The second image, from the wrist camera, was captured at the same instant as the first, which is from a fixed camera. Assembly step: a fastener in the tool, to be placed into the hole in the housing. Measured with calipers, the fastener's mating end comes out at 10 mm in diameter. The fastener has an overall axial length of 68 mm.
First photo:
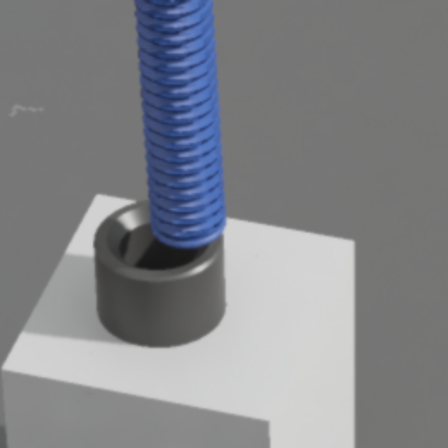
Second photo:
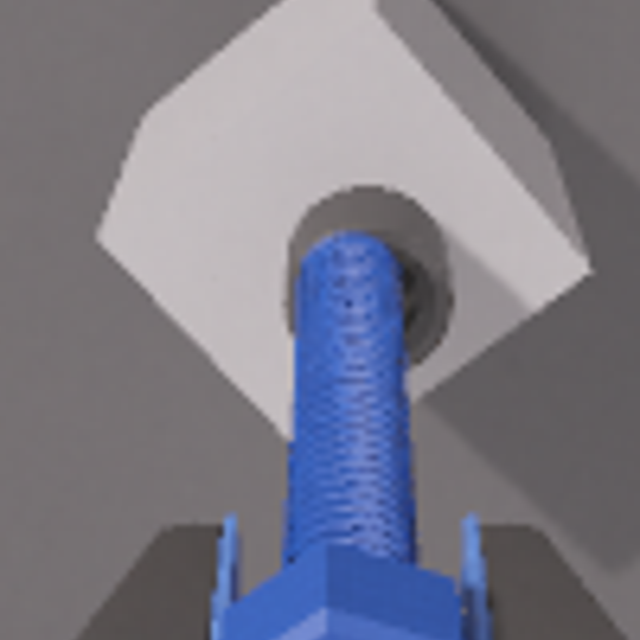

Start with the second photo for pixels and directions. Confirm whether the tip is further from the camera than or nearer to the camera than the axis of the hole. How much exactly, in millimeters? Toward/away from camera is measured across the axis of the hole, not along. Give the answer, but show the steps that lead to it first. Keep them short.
The second photo: tip at (350, 276), hole at (368, 305)
The first photo: tip at (188, 227), hole at (158, 237)
Let g be the gap along the axis, d the offset away from the second photo's camera, and s the offset to the right in the second photo
s ≈ -1.7 mm
In the second photo it looks -2.8 mm out along the axis: 0.39 g + 0.92 d + 0.01 s = -2.8
In the first photo it looks 1.2 mm out along the axis: 0.78 g + 0.54 d - 0.32 s = 1.2
Solving: g = 4.2 mm, d = -4.8 mm
So: nearer, 4.8 mm
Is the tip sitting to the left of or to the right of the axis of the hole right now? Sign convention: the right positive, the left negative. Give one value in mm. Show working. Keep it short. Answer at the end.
Tip at (350, 276), hole at (368, 305)
Gap along the axis ≈ 4.1 mm
Pushed straight in, it lands at (350, 260)
Its miss has a component of 17.5 px to the left
Scale that way ≈ 10.07 px/mm
Offset = 17.5 / 10.07 = 1.7 mm
So: -1.7
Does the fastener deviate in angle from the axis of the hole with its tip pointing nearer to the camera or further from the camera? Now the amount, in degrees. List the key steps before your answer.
If it were straight, the fastener would be seen about 22° from end-on
It's seen about 25° from end-on
Its back end leans 25 - 22 = 3° further from the camera, so its tip points nearer to the camera
So: nearer, 3 degrees
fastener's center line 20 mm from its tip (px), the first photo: (180, 99)
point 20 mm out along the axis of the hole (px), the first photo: (153, 114)
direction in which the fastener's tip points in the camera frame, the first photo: [0.04, 0.76, 0.65]
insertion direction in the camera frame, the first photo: [0.01, 0.74, 0.67]
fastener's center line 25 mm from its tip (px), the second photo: (350, 401)
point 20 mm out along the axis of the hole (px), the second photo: (369, 393)
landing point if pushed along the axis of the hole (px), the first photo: (189, 251)
